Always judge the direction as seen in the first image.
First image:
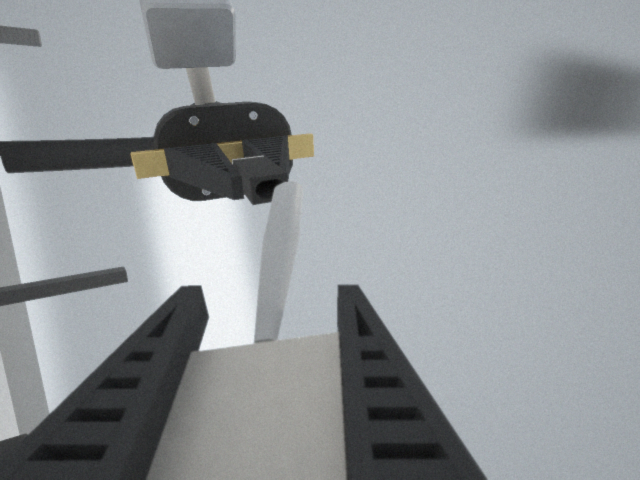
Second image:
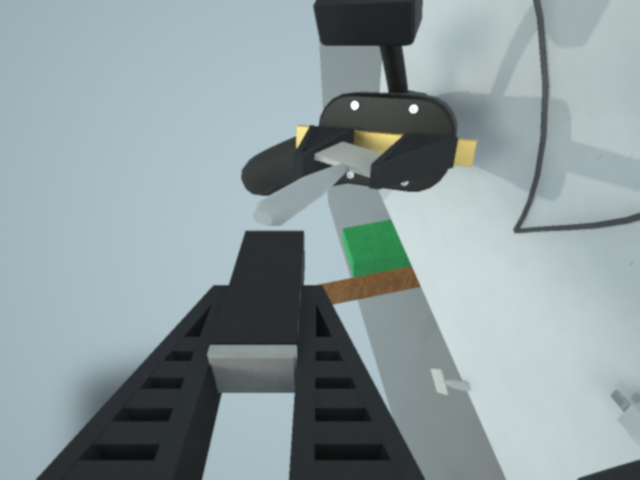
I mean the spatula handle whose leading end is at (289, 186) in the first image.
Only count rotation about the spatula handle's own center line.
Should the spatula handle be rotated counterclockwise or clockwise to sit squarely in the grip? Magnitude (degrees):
clockwise, 11 degrees

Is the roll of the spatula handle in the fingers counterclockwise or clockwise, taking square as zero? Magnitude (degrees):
counterclockwise, 11 degrees
